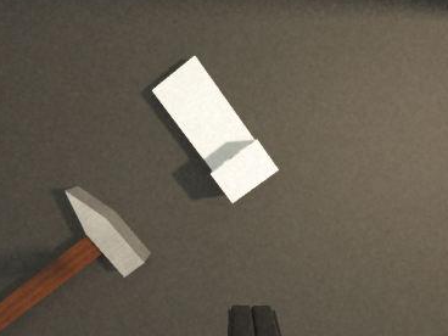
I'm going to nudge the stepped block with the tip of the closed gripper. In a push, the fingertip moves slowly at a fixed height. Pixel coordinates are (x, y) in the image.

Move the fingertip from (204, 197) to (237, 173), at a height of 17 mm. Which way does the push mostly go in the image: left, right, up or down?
right

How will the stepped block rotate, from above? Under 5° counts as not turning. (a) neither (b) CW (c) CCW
c
